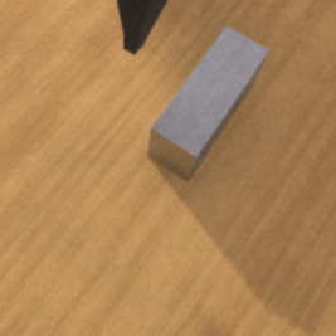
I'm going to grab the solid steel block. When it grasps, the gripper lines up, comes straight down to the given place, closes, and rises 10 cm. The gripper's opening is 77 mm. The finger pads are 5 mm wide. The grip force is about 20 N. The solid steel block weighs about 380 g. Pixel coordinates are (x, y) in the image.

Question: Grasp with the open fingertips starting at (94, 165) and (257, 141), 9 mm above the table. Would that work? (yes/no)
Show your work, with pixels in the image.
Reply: Way in: clear.
The fingers overlap it by 24 mm from their tips.
They meet a corner or a slope.
That's too steep for friction to hold.
Answer: no
